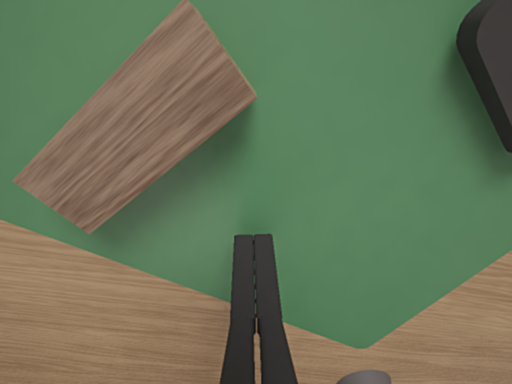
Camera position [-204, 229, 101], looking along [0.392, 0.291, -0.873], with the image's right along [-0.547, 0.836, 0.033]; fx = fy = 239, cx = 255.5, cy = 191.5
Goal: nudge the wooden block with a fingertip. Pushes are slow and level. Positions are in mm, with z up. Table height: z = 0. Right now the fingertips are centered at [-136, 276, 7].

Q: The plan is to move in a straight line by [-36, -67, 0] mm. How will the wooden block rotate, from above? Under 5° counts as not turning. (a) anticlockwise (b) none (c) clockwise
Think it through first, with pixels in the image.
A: The push goes from [253, 243] to [155, 108].
In the image, it goes mostly up.
The center of mass is at [136, 135].
The push's line passes right of the center of mass.
Pushing up, right of the center of mass, turns it counterclockwise.
Answer: a
